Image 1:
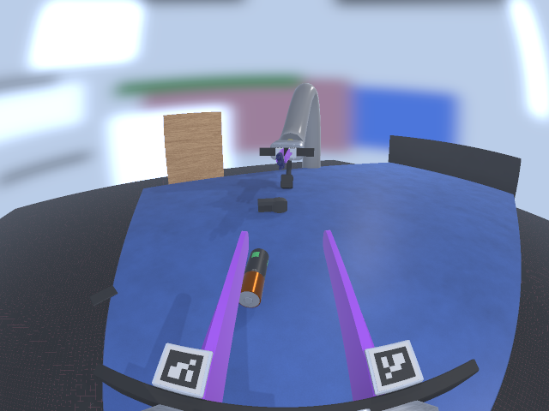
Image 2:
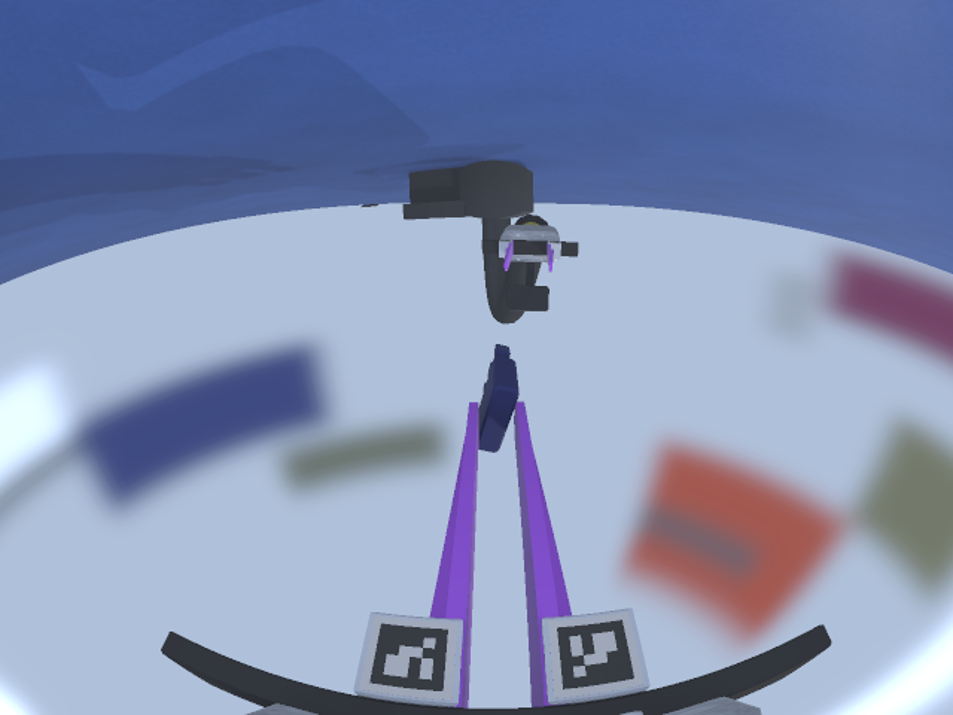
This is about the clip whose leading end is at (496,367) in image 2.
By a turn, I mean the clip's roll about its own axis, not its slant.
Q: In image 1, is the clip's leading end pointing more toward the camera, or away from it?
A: toward

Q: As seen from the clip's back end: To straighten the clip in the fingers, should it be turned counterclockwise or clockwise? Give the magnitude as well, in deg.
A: counterclockwise, 15°

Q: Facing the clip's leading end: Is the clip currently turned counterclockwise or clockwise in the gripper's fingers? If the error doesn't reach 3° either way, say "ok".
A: counterclockwise
